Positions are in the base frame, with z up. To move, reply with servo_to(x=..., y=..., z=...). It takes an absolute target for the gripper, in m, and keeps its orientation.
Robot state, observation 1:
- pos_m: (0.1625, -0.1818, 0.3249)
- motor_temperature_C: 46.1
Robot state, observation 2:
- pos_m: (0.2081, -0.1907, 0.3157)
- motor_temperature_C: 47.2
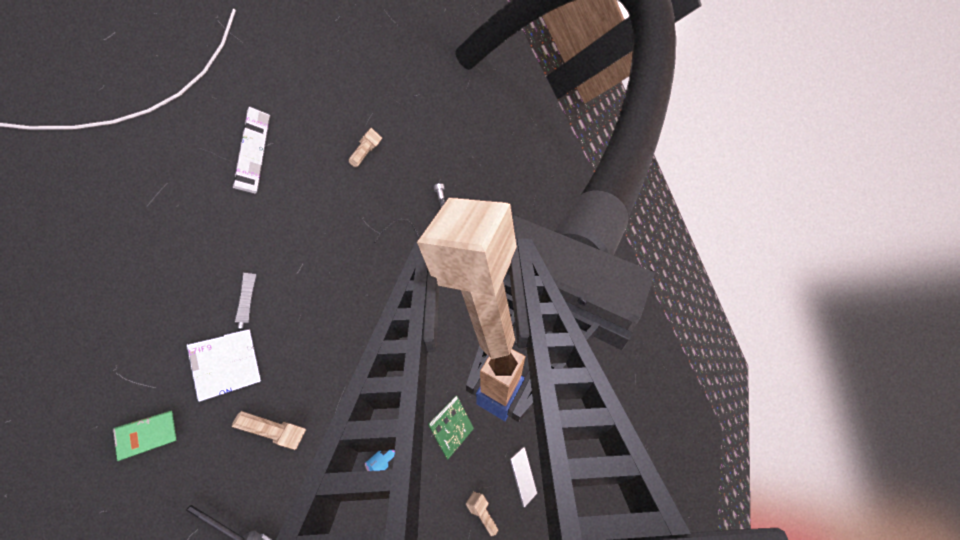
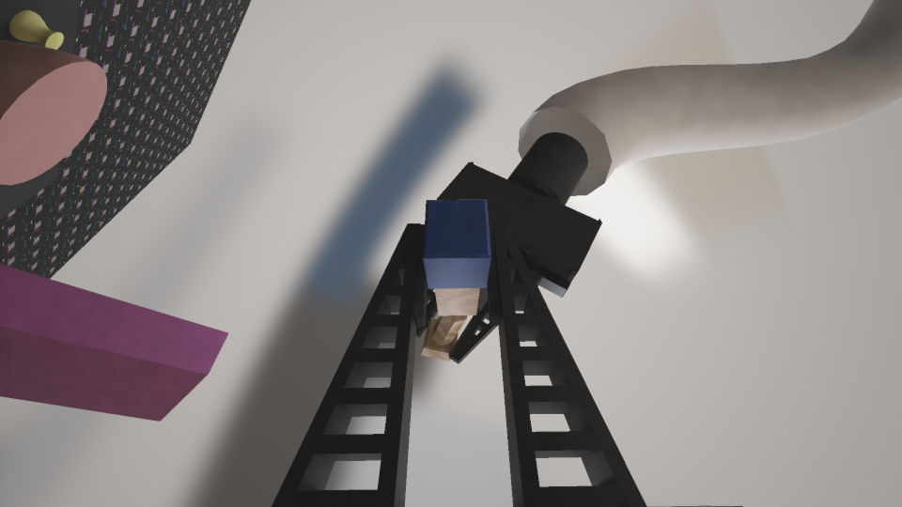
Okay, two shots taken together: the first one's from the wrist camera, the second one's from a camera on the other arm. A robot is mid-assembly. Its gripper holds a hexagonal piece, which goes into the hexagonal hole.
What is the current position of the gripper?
(0.2081, -0.1907, 0.3157)
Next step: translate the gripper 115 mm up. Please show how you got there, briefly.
Now at (0.2081, -0.1907, 0.3157)
Move by (0.0000, 0.0000, 0.1150)
x: 0.2081 + 0.0000 = 0.2081
y: -0.1907 + 0.0000 = -0.1907
z: 0.3157 + 0.1150 = 0.4307
=> servo_to(x=0.2081, y=-0.1907, z=0.4307)
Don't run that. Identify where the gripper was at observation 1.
(0.1625, -0.1818, 0.3249)
